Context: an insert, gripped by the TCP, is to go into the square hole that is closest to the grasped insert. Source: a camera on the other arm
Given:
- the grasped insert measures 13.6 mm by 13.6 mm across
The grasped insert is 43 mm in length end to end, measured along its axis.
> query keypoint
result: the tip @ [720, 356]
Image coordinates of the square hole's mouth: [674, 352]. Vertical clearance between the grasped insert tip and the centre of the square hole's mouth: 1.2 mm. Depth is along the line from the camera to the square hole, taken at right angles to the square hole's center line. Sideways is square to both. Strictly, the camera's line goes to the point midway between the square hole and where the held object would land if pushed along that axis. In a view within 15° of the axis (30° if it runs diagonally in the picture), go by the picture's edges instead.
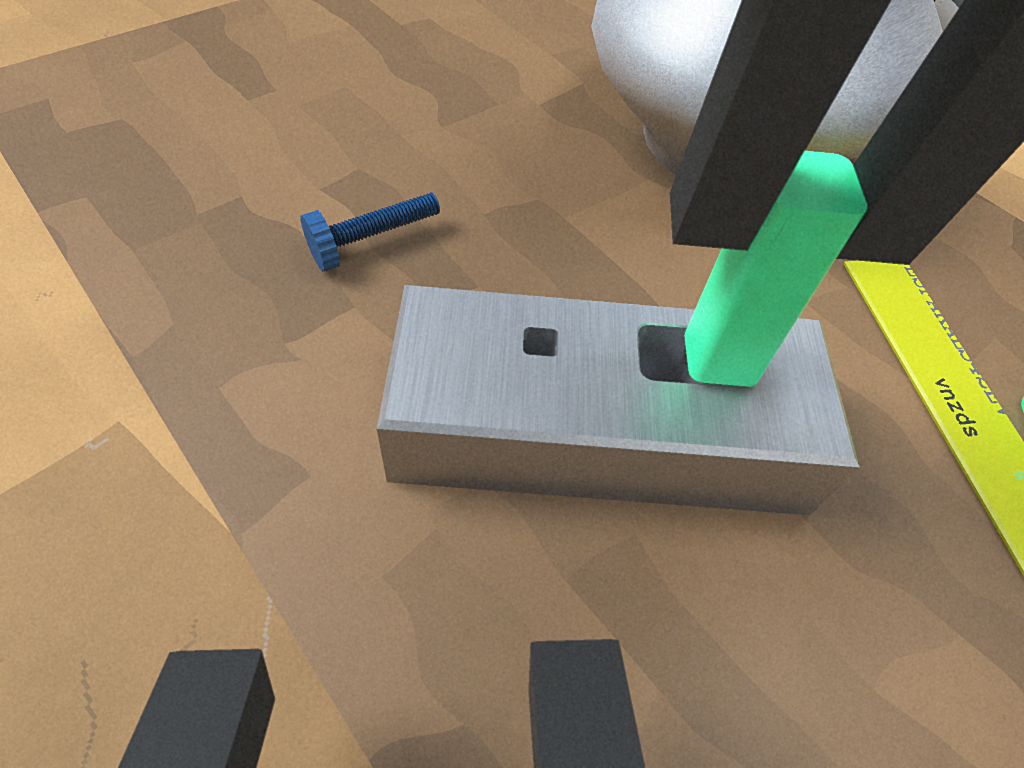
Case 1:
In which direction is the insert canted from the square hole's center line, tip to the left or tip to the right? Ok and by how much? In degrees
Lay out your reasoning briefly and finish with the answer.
Tip at [720, 356]
30 mm back along its center line: [780, 243]
If it were straight, that would be at [779, 244]
The difference has a component of 0.1 px to the right
At about 6.46 px/mm, that's 0.1 / 6.46 = 0.0 mm
Its rear end leans asin(0.0 / 30) = 0° that way
Final answer: 0°
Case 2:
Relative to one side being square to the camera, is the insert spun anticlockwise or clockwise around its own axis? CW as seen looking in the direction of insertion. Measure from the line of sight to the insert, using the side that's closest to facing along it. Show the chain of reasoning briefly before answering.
Across its tip, its midline runs from [686, 353] to [755, 359]
Square to the camera, that would run from [689, 341] to [753, 371]
So it's rolled about 28° anticlockwise
Final answer: Anticlockwise
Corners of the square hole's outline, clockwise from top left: [637, 322], [705, 328], [713, 384], [641, 378]
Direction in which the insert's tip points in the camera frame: [-0.07, 0.57, 0.82]
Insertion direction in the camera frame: [-0.06, 0.57, 0.82]
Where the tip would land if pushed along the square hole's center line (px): [719, 359]
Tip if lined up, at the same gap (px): [676, 348]
